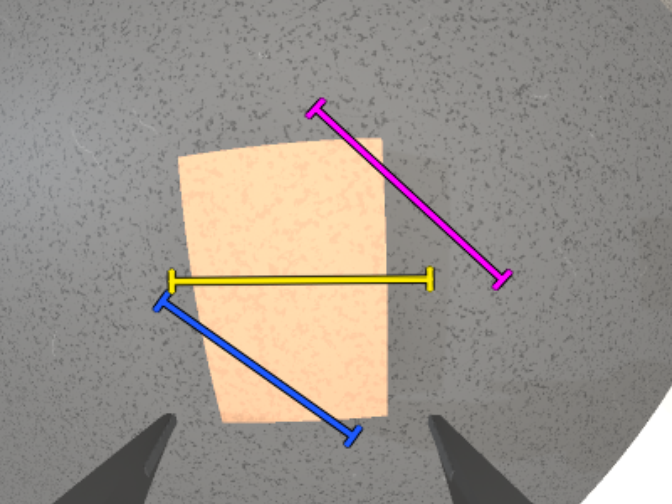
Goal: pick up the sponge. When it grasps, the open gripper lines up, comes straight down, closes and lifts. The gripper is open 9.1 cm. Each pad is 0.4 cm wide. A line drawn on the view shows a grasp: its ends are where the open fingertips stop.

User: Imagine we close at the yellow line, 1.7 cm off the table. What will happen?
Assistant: It's held firmly, and lifts cleanly.
